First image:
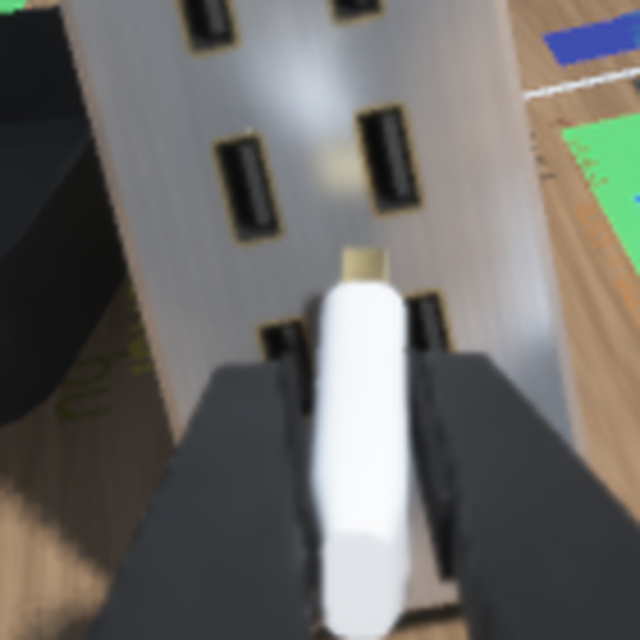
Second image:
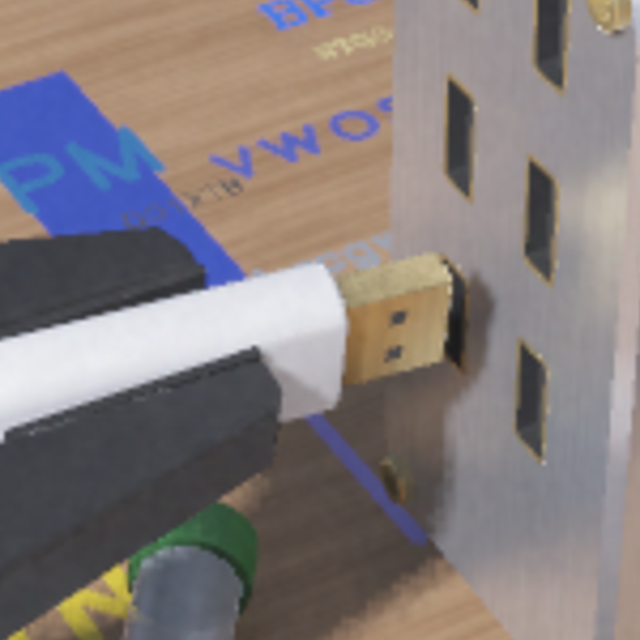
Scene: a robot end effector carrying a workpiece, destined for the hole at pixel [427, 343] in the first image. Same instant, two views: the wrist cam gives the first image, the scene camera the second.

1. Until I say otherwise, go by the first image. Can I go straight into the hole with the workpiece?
Not yet. Swing the workpiece's back end 6° right, pivoting on its tip. Turn it 9° counterclockwise, as seen from its back end. Shift the workpiece 5 mm right and 12 mm farther from the camera. Then push it straight in.
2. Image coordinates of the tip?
(366, 297)
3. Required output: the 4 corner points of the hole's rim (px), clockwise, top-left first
(395, 299), (438, 291), (458, 385), (415, 394)
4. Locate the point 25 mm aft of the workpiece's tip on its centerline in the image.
(362, 421)
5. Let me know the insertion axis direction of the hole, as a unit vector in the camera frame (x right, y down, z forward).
[0.03, -0.37, 0.93]
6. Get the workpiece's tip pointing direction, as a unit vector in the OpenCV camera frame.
[0.14, -0.38, 0.91]
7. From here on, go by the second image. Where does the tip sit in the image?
(439, 306)
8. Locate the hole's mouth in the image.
(531, 400)
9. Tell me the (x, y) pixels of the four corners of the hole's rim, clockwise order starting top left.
(520, 340), (546, 368), (541, 460), (516, 432)
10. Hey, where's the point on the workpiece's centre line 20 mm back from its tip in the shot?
(253, 354)
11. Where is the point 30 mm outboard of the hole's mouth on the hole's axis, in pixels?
(271, 496)
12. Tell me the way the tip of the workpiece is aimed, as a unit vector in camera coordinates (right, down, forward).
[0.92, -0.21, 0.34]
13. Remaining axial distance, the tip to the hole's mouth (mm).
8 mm
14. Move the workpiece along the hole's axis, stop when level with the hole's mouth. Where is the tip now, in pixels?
(507, 282)
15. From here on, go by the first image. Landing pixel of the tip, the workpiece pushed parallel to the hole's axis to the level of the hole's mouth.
(359, 263)
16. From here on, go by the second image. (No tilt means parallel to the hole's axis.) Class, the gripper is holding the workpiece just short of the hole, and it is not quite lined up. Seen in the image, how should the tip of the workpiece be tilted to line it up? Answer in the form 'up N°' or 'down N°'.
up 5°
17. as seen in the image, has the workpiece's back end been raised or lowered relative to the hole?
it's been raised.
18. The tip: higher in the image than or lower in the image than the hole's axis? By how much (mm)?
12 mm higher
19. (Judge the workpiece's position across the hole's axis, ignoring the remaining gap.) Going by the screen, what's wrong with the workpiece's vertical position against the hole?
It's high
